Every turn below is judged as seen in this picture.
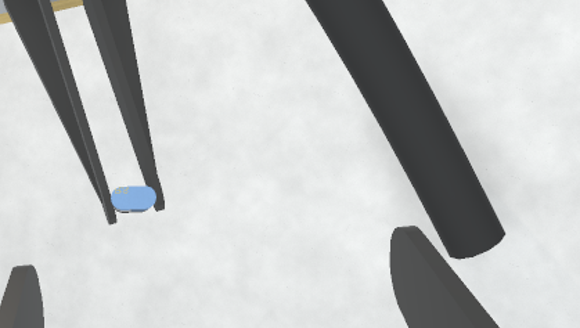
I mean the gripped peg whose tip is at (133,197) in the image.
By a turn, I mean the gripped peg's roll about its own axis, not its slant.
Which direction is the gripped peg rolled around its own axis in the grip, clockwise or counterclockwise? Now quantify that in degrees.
Clockwise, 14°
